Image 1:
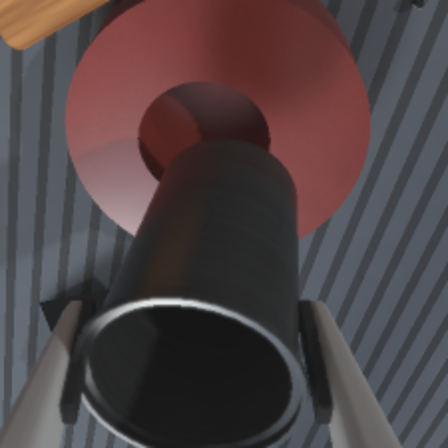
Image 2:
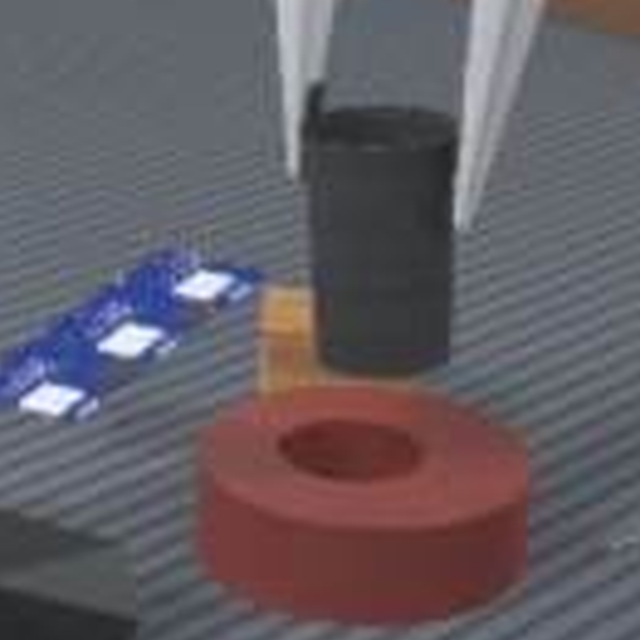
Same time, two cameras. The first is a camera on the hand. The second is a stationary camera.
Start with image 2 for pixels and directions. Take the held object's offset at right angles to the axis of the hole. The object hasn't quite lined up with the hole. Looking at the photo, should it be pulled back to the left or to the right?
It should be pulled back to the left.

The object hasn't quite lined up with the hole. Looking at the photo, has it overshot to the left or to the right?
It has overshot to the right.

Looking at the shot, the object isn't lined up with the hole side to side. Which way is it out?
Right

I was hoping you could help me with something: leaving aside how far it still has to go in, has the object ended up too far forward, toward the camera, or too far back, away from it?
forward

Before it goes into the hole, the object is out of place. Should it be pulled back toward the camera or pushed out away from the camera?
Pushed out

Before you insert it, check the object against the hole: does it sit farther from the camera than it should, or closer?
Closer

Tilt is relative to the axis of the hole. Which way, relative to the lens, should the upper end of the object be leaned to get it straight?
Toward the lens

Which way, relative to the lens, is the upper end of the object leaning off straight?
Away from the lens

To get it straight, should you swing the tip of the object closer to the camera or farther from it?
farther

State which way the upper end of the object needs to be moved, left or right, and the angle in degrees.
Right, 5 degrees

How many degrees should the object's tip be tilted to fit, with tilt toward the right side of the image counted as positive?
-5°
